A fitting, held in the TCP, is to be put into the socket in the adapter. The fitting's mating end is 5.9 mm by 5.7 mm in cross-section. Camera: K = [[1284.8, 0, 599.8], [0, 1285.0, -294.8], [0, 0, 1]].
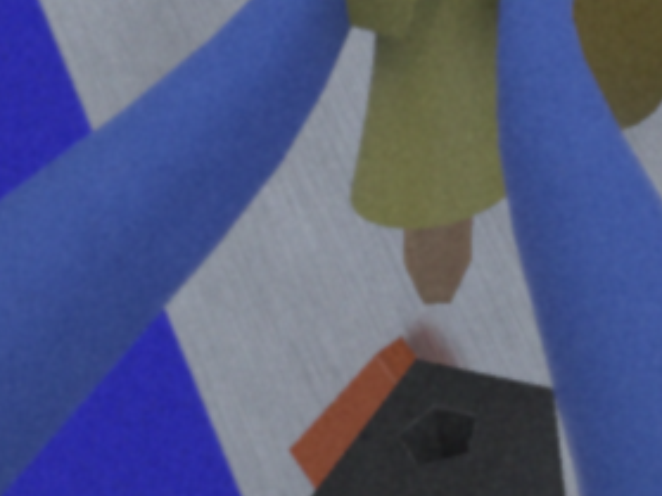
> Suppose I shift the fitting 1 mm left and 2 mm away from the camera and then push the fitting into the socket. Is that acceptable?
No. That move goes the wrong way. Swing the fitting's rear end 7.9° left and 2.1° toward the camera, pivoting on its tip. Roll it 5.4° counterclockwise, as seen from its rear end. Move the fitting 1 mm left and 2 mm toward the camera. Then guide it straight in.
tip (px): (437,293)
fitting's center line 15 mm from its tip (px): (441,129)
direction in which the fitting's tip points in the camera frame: [-0.04, 0.99, 0.12]
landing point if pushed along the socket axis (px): (452,414)
